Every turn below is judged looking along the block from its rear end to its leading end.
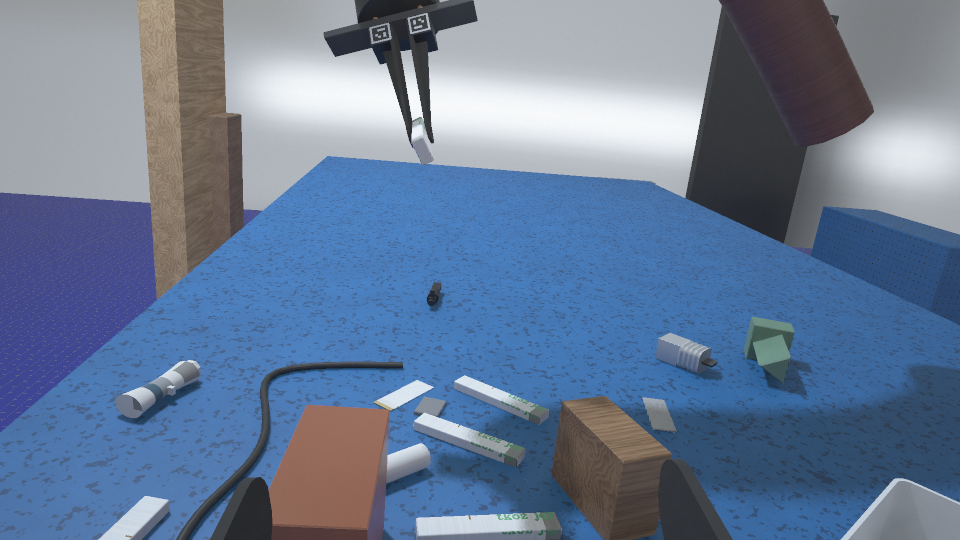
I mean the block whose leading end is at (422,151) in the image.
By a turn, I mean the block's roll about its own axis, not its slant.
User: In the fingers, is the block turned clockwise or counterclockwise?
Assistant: clockwise
